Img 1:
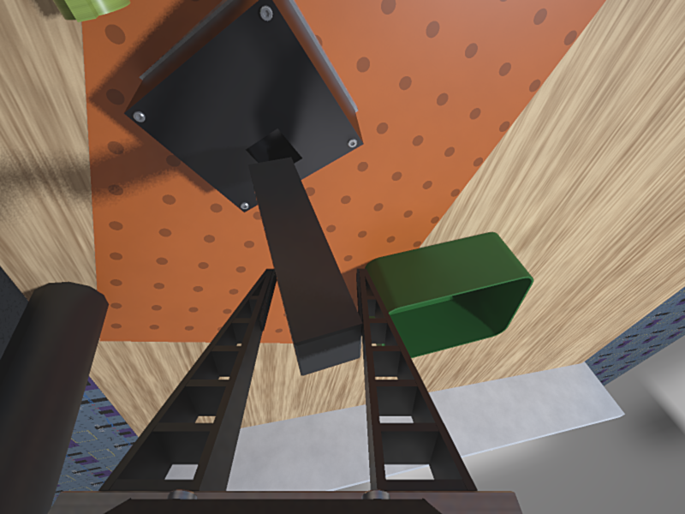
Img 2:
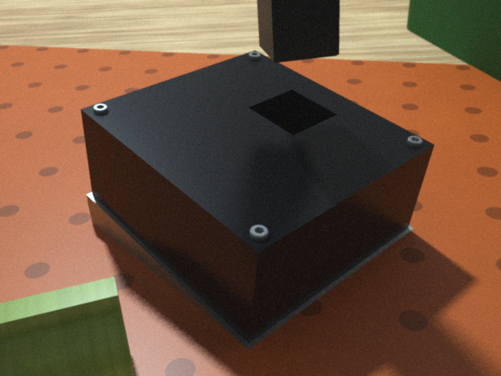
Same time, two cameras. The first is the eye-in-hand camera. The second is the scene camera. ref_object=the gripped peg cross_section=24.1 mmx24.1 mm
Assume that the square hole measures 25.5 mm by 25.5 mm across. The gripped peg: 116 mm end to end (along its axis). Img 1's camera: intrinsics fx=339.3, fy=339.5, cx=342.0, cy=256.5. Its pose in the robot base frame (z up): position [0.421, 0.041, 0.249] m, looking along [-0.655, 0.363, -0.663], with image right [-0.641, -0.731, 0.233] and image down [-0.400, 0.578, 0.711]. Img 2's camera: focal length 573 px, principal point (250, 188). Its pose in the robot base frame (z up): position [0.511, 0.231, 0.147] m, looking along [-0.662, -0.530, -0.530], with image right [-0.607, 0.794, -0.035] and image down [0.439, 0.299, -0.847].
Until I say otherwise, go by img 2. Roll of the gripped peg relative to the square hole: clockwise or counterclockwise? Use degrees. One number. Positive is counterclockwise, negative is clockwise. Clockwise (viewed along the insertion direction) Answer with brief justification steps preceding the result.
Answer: Across its tip, its midline runs from (268, 55) to (326, 48)
Matched to the square hole, that would run from (276, 58) to (317, 45)
So it's rolled about 31° clockwise
Answer: -31

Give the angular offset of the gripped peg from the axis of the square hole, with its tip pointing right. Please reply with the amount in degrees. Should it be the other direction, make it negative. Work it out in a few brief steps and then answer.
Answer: Tip at (297, 51)
10 mm back along its center line: (297, 24)
If it were straight, that would be at (300, 26)
The difference has a component of 4.0 px left
At about 2.74 px/mm, that's 4.0 / 2.74 = 1.5 mm
Its back end leans asin(1.5 / 10) = 9° that way, so its tip points right
Answer: 9

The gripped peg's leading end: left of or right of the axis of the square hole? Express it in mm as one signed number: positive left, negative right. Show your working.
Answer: Tip at (297, 51), square hole at (292, 111)
Gap along the axis ≈ 25.8 mm
Pushed straight in, it lands at (290, 111)
Its miss has a component of 2.3 px left
Scale that way ≈ 2.48 px/mm
Offset = 2.3 / 2.48 = 0.9 mm
Answer: 0.9

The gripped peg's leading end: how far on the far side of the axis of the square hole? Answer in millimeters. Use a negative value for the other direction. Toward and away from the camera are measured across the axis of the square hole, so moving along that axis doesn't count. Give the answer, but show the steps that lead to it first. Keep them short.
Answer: Img 2: tip at (297, 51), square hole at (292, 111)
Img 1: tip at (273, 178), square hole at (274, 154)
Let g be the gap along the axis, d the offset away from img 2's camera, and s the offset to the right in img 2
s ≈ -0.9 mm
In img 2 it looks 22.0 mm out along the axis: 0.87 g + 0.5 d = 22.0
In img 1 it looks -0.5 mm across the axis (right is positive): 0.99 d - 0.15 s = -0.5
Solving: g = 25.7 mm, d = -0.6 mm
Answer: -0.6

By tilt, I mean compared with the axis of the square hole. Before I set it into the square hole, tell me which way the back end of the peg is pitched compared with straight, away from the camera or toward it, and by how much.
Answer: Away from the camera by 10°

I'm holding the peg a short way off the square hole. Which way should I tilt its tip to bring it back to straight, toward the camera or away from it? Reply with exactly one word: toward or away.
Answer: away

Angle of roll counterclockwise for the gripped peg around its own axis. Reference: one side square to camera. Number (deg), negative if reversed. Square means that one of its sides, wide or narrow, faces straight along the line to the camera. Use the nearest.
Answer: 15
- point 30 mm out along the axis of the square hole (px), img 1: (273, 184)
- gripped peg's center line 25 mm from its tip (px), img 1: (281, 203)
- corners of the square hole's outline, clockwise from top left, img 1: (245, 149), (277, 128), (302, 158), (272, 176)
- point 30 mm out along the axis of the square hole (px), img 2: (301, 41)
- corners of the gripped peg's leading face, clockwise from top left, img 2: (261, 48), (317, 42), (336, 55), (275, 62)
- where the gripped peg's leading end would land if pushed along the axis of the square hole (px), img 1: (273, 152)
